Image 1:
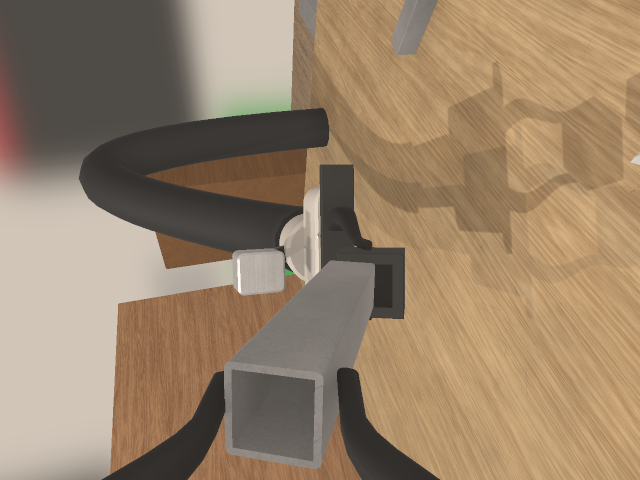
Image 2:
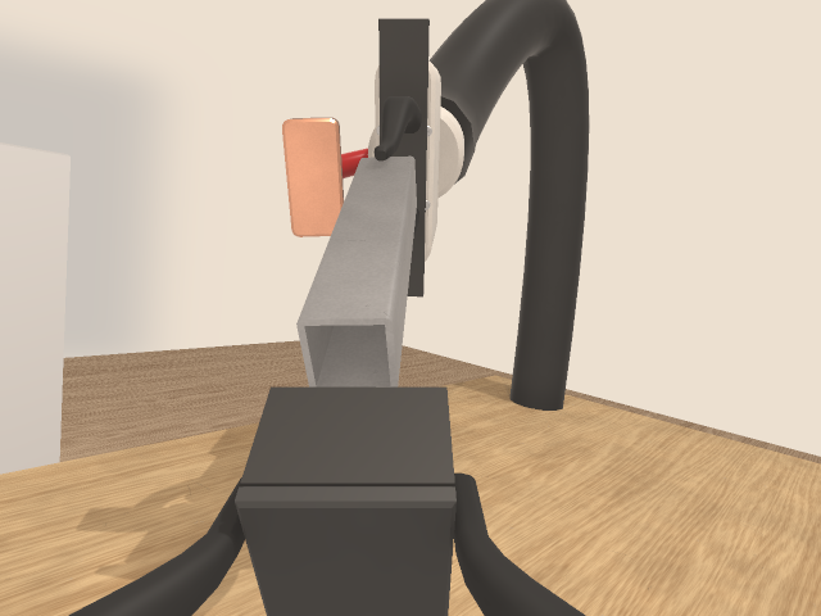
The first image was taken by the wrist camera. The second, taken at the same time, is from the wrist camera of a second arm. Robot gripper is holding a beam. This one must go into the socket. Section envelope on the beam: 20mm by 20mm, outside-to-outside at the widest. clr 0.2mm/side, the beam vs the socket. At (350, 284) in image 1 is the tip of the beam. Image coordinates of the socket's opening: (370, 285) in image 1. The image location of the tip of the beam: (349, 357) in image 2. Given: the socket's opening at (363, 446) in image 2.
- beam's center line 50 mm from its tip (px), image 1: (326, 324)
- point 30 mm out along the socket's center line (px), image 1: (362, 300)
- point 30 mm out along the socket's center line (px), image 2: (372, 349)
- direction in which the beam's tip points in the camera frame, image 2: [-0.05, 0.55, -0.83]
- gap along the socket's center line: 19.3 mm
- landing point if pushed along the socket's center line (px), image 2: (339, 422)
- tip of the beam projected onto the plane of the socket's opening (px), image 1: (356, 276)

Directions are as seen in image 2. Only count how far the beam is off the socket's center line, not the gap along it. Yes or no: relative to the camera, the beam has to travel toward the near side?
No

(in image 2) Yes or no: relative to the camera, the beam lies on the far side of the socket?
No

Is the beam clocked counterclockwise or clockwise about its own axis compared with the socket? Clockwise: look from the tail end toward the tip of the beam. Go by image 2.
clockwise

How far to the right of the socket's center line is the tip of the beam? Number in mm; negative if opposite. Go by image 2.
-5.0

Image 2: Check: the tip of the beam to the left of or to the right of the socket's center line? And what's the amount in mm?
left, 5.0 mm

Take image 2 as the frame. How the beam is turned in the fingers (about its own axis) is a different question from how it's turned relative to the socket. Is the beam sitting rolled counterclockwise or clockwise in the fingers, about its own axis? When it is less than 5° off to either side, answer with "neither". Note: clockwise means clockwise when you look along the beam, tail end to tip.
neither

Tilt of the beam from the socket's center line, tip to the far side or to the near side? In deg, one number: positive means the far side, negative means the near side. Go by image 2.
+1

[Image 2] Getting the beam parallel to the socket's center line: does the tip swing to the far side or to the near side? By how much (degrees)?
near side, 1°

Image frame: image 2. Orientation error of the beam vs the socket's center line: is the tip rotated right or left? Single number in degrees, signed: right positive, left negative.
-3

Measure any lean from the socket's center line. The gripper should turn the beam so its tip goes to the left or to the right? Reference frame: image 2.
So the tip goes to the right.
